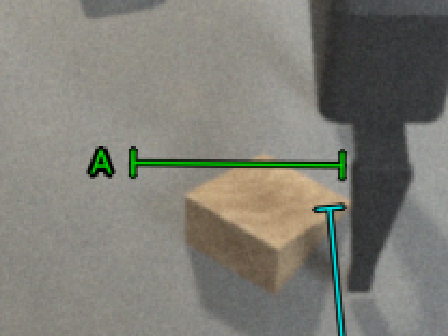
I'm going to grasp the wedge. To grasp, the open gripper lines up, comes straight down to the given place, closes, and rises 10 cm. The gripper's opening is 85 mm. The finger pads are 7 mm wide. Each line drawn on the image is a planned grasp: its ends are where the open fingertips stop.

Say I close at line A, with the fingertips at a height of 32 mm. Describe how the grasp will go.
The fingers miss it, and close on air.
